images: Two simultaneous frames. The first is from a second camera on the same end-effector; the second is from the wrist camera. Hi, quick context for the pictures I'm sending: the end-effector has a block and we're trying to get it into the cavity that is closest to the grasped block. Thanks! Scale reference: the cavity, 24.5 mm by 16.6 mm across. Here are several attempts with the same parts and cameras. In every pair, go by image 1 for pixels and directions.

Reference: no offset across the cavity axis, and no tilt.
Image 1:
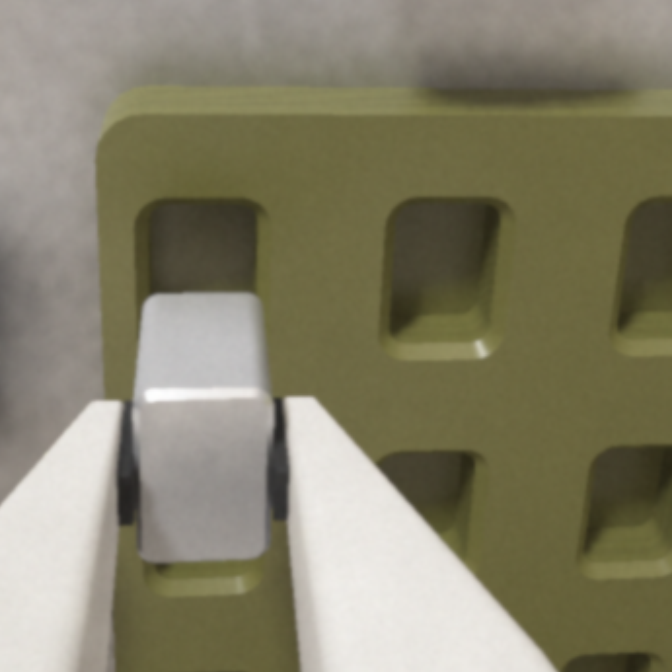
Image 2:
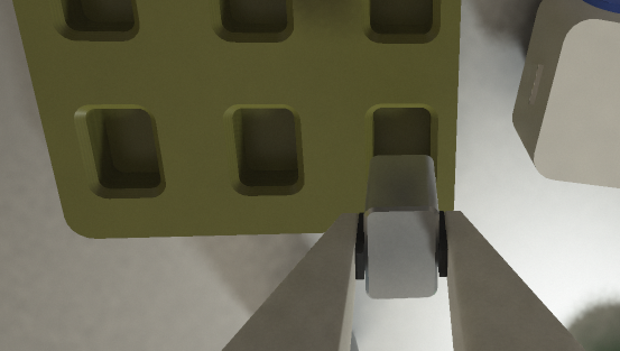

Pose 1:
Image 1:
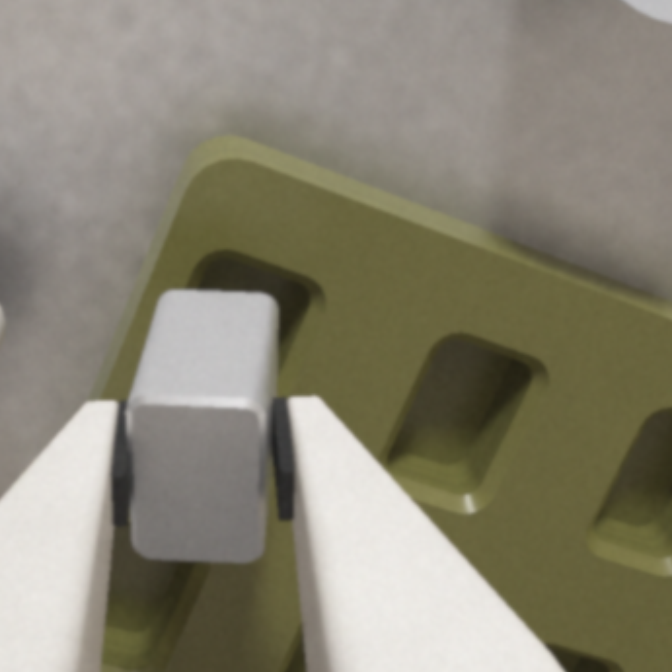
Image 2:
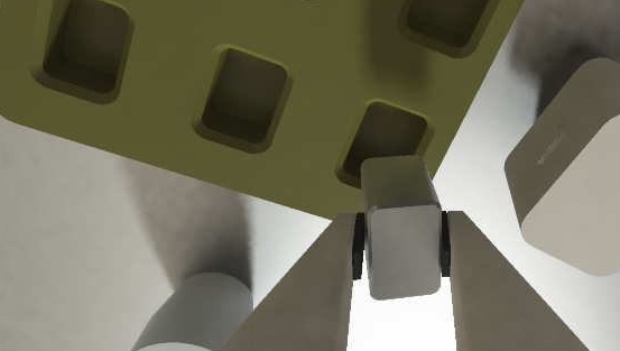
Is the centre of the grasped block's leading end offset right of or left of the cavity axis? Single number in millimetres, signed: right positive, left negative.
-2.5
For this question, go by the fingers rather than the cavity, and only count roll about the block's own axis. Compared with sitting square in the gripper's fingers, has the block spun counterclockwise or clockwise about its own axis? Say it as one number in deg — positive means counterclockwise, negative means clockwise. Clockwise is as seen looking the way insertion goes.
0.5
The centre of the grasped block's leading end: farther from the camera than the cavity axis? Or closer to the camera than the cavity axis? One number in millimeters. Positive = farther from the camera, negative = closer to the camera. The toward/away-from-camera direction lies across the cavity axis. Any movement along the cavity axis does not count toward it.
-4.9
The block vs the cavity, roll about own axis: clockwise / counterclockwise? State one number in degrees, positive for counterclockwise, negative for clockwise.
21.8
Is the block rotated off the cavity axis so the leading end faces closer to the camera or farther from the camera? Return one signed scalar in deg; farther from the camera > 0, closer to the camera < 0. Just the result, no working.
-7.4
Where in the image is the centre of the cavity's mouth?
(235, 349)
